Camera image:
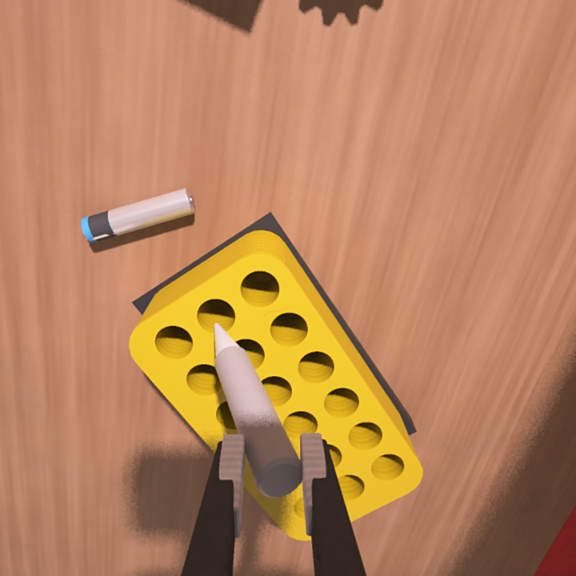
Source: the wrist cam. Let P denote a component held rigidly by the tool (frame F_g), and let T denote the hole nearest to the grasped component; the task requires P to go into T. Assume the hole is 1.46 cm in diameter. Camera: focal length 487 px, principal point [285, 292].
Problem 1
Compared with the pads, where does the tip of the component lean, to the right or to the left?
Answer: left
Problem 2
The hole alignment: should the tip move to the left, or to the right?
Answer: left
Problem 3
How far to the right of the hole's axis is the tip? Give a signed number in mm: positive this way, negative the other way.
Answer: 1.0
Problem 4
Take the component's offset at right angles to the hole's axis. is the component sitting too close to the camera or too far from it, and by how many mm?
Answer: too far from the camera, 3.4 mm
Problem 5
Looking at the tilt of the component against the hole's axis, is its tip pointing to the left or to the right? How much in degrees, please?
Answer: 15° left
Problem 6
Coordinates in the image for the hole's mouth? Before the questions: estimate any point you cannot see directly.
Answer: [216, 316]
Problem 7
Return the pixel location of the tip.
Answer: [216, 325]
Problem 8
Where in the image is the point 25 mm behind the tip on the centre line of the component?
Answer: [229, 356]
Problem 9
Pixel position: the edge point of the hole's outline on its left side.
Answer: [197, 312]
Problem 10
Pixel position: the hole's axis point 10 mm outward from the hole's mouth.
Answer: [213, 327]
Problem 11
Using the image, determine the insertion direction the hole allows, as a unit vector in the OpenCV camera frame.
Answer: [-0.03, -0.36, 0.93]
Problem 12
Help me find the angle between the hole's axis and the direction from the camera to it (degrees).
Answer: 25
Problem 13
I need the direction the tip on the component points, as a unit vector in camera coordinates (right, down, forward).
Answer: [-0.30, -0.35, 0.89]
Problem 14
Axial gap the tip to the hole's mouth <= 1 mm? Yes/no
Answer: yes
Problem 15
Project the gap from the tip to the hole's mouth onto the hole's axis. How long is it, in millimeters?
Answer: 0.4 mm
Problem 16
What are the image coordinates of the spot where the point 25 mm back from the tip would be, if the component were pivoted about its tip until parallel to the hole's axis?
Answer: [209, 357]
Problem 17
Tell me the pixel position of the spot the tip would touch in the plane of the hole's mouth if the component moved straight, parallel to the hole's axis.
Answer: [216, 325]
